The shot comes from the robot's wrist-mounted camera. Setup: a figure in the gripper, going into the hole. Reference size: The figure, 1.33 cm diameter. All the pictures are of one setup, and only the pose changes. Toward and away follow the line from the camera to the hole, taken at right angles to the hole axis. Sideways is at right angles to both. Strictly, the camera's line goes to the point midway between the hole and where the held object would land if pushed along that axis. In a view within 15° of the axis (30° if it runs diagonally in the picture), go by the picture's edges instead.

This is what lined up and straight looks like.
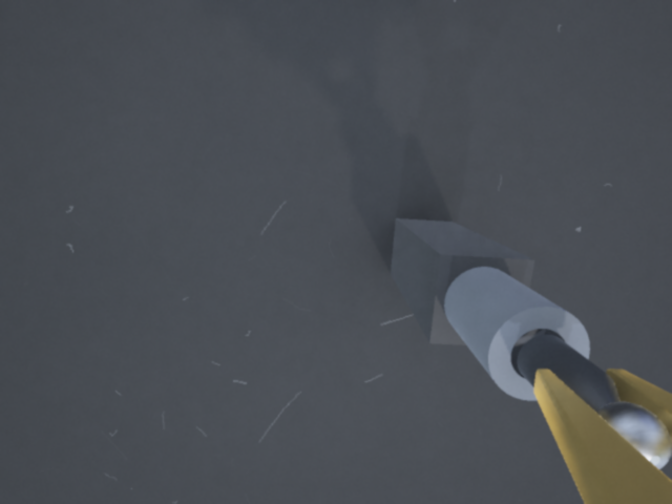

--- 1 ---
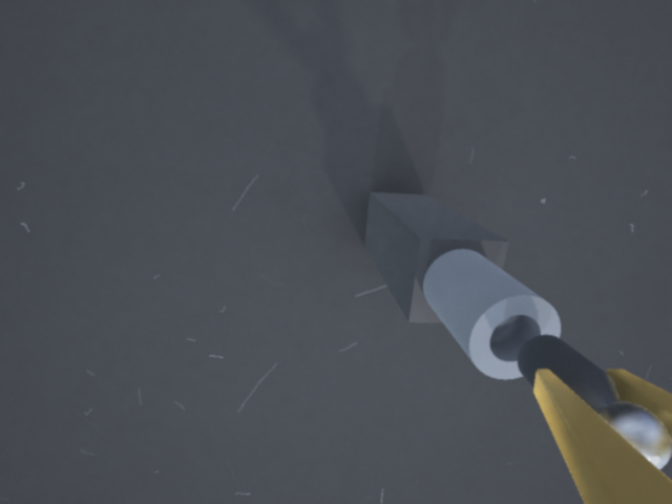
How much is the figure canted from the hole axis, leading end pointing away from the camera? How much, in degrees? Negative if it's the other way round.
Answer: +7.9
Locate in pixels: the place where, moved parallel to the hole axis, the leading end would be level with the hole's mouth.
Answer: (521, 338)
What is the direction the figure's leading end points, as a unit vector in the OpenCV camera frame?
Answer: [-0.02, -0.22, 0.98]
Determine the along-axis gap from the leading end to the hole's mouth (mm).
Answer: 9.5 mm

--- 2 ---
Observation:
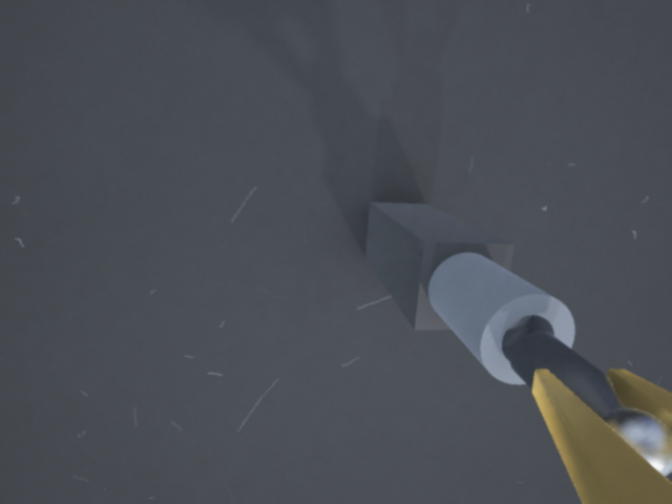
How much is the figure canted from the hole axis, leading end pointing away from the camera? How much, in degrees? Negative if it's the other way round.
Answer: -3.8
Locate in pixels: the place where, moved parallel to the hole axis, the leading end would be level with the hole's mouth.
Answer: (522, 344)
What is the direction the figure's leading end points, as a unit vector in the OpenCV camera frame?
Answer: [-0.17, -0.31, 0.94]
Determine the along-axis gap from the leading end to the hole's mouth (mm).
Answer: 4.5 mm

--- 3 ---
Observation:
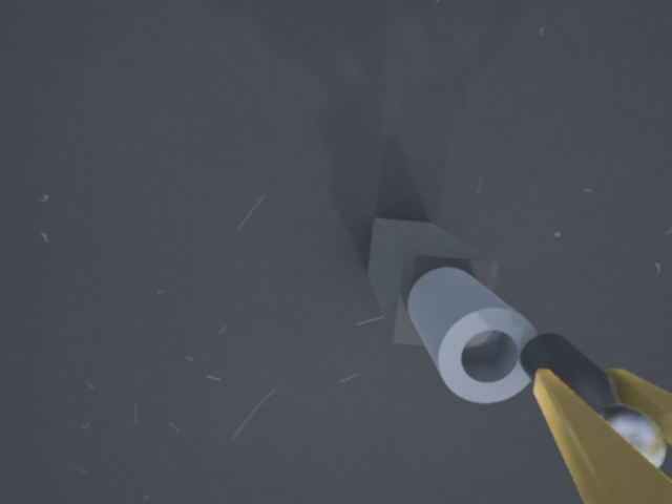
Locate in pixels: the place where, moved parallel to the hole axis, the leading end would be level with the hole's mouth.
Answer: (544, 355)
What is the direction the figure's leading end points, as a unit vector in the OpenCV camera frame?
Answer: [0.04, -0.25, 0.97]
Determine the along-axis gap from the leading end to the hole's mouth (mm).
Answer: 0.6 mm

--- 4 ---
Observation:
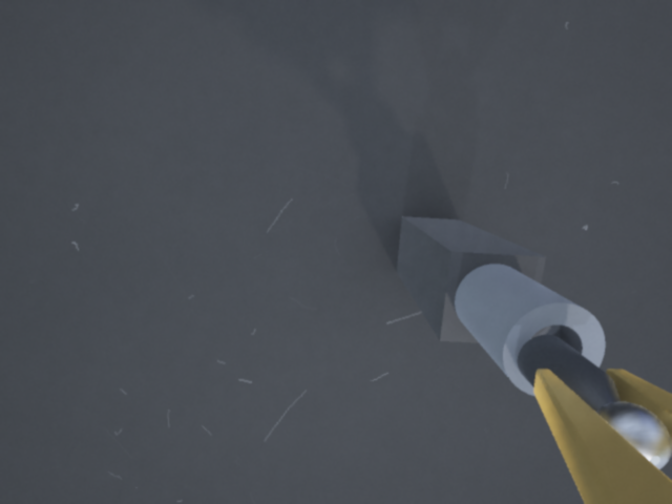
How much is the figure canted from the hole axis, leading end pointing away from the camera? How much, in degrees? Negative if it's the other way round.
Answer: 0.0
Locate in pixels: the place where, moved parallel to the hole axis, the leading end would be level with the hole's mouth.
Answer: (540, 355)
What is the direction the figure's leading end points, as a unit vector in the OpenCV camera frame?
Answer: [-0.02, -0.22, 0.98]
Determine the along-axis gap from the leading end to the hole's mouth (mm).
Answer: 1.1 mm
